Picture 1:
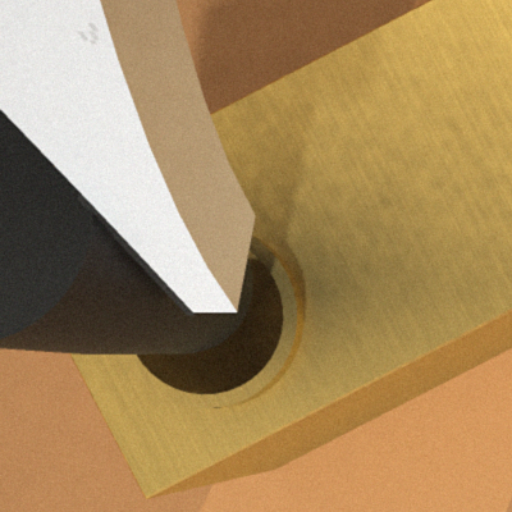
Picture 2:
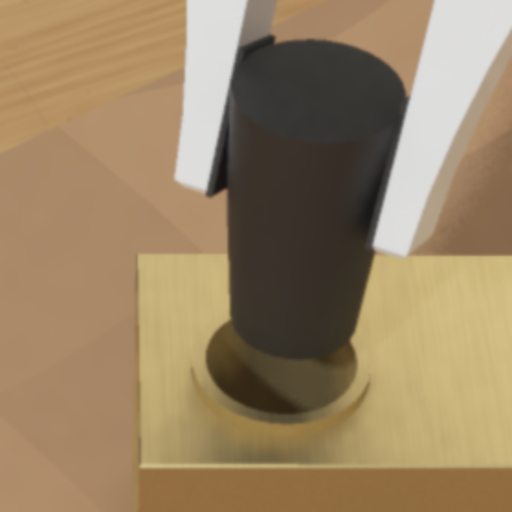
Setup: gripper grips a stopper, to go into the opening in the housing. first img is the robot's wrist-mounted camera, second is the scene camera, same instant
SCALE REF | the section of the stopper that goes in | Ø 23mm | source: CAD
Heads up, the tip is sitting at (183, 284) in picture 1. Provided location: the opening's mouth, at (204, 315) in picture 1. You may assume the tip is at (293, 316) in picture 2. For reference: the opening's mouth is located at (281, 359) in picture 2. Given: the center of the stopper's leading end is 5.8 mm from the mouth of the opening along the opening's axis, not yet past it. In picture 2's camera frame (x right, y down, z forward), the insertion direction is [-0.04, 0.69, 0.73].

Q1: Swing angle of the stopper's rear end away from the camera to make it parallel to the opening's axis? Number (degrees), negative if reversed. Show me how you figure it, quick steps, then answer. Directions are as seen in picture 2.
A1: If it were straight, the stopper would be seen about 47° from end-on
It's seen about 49° from end-on
Its rear end leans 49 - 47 = 2° further from the camera, so its tip points nearer to the camera
So: -2
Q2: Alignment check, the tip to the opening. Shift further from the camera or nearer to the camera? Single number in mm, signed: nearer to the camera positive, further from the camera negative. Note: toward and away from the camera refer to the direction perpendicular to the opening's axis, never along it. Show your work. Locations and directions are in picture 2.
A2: Picture 2: tip at (293, 316), opening at (281, 359)
Picture 1: tip at (183, 284), opening at (204, 315)
Let g be the gap along the axis, d the offset away from picture 2's camera, and s the offset to the right in picture 2
s ≈ 1.2 mm
In picture 2 it looks 6.7 mm out along the axis: 0.72 g + 0.7 d = 6.7
In picture 1 it looks -3.8 mm across the axis (down is positive): -0.86 d - 0.51 s = -3.8
Solving: g = 5.7 mm, d = 3.7 mm
So: 3.7
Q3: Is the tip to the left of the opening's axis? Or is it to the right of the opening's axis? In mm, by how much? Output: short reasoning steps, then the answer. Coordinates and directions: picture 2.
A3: Tip at (293, 316), opening at (281, 359)
Gap along the axis ≈ 5.8 mm
Pushed straight in, it lands at (291, 343)
Its miss has a component of 8.0 px to the right
Scale that way ≈ 6.52 px/mm
Offset = 8.0 / 6.52 = 1.2 mm
So: right, 1.2 mm
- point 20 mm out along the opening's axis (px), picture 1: (128, 301)
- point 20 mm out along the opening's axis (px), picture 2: (290, 261)
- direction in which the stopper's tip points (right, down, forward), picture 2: [-0.05, 0.70, 0.71]
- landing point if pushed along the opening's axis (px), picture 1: (203, 289)
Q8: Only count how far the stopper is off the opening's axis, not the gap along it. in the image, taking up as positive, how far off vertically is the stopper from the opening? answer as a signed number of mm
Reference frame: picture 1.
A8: +3.7 mm
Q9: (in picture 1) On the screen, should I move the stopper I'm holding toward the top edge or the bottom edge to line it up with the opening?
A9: bottom
